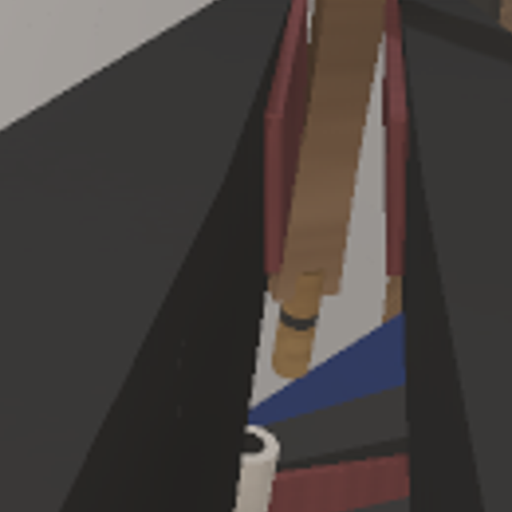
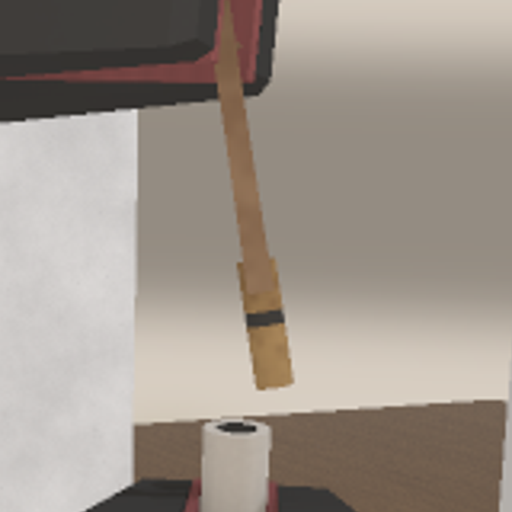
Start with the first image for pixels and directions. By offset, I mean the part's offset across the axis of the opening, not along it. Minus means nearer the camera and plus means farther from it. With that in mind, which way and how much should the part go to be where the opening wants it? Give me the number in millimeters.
-5 mm
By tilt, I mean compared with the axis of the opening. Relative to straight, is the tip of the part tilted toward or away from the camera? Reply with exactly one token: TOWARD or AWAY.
AWAY
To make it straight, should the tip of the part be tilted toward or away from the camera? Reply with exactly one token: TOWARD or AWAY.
TOWARD
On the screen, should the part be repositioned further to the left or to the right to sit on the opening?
It should be repositioned further to the left.
